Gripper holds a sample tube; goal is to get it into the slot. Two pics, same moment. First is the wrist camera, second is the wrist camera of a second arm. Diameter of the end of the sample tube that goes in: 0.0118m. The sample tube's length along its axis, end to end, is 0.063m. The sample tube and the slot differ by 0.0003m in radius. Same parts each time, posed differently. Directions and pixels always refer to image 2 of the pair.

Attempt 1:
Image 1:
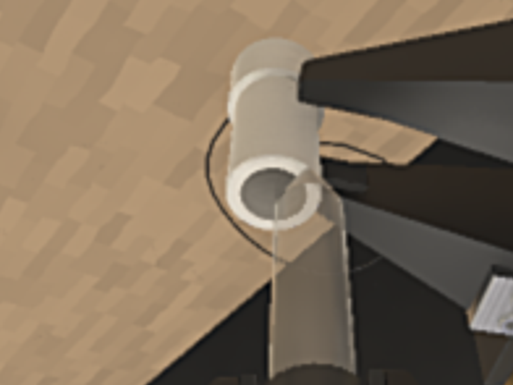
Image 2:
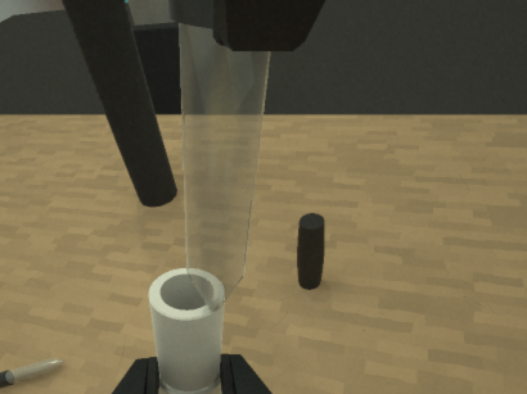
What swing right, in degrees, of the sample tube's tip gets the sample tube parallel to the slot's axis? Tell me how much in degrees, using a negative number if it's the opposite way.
0

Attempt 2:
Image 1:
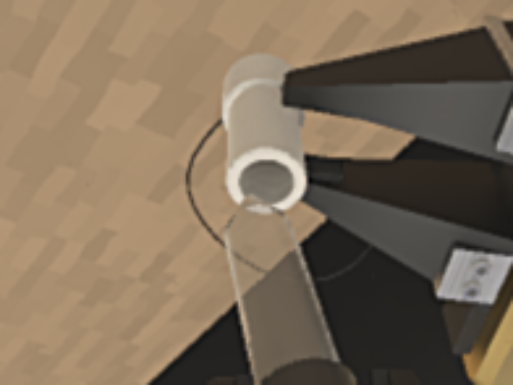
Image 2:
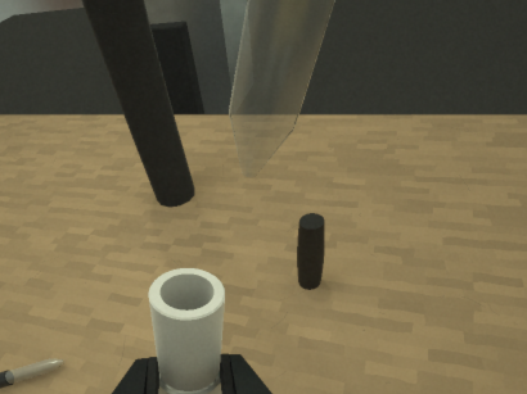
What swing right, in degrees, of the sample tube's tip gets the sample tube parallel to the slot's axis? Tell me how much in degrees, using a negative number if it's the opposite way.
7

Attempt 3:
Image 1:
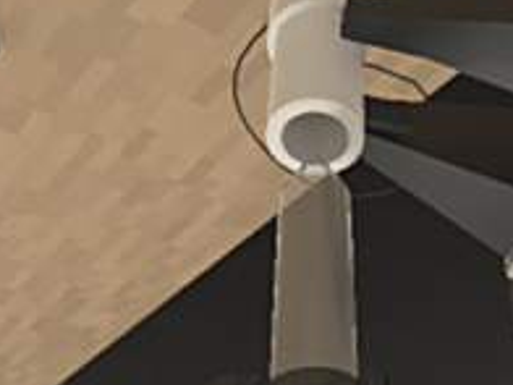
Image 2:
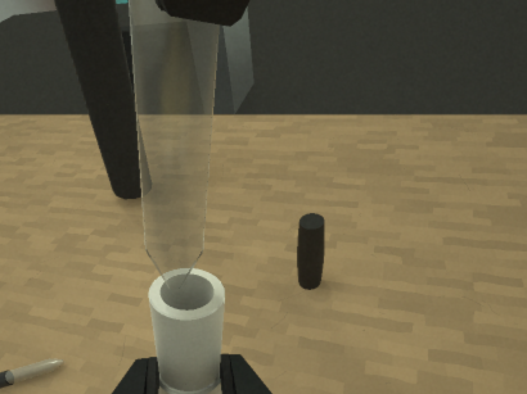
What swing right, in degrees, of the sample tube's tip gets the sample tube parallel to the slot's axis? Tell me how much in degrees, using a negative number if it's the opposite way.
3

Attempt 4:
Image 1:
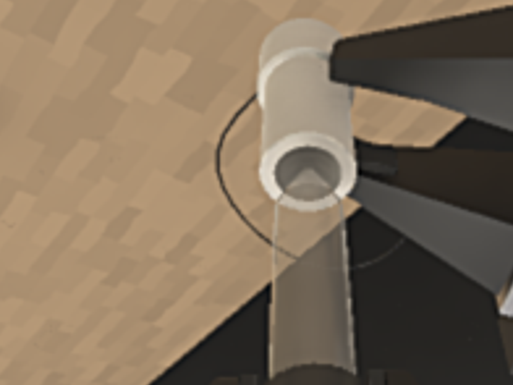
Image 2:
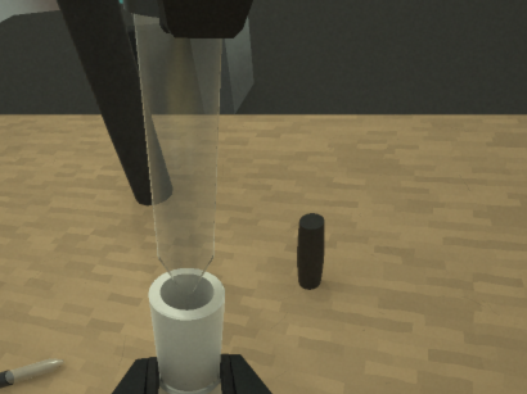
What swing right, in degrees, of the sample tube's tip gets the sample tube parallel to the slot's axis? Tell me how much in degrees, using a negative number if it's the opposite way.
0

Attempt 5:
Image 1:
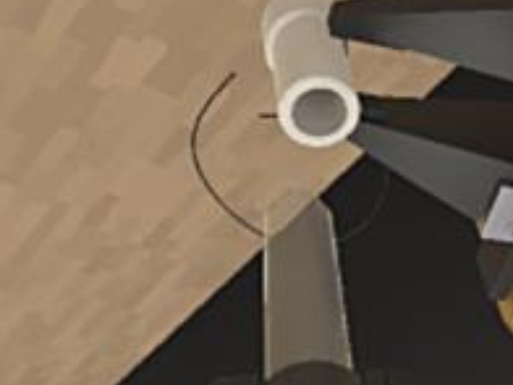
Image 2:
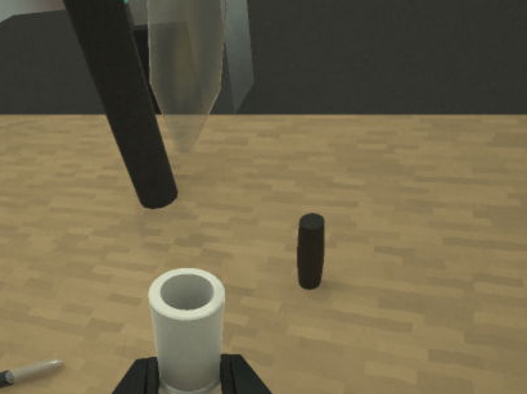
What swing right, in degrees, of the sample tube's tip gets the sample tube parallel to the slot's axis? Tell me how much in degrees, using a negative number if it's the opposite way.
3
